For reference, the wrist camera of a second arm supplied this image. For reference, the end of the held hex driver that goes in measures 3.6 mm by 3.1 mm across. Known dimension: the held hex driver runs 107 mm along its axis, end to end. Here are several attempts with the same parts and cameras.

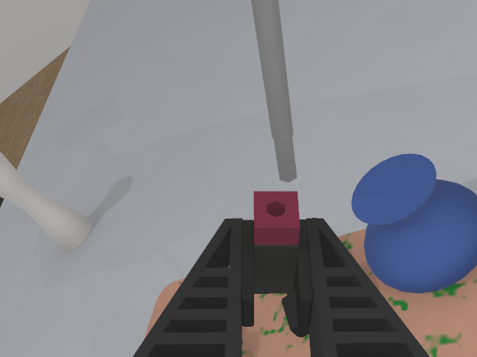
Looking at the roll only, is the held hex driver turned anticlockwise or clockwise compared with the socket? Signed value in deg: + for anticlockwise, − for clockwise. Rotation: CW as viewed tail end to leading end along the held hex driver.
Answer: 3
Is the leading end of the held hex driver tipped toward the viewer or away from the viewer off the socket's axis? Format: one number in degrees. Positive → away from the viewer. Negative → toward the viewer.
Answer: 1
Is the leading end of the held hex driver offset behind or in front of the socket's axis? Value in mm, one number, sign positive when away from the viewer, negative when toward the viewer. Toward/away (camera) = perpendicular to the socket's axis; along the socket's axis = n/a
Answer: 0.9
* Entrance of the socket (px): [276, 208]
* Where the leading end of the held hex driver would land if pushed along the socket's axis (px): [285, 205]

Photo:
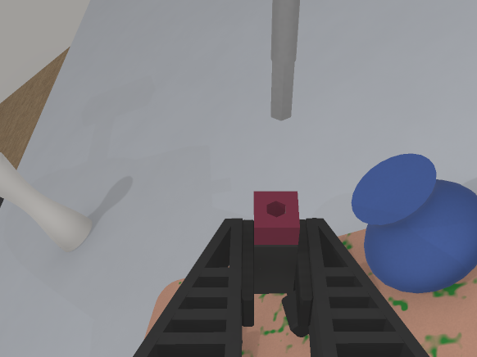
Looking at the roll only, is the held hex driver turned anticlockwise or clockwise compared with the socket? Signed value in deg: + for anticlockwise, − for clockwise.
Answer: 0
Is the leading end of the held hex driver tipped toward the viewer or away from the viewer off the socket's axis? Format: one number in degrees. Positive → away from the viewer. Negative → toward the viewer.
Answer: 0
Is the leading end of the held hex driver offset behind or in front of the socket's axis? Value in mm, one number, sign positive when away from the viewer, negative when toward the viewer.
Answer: -0.2
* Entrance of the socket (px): [276, 208]
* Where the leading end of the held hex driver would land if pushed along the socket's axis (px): [276, 209]
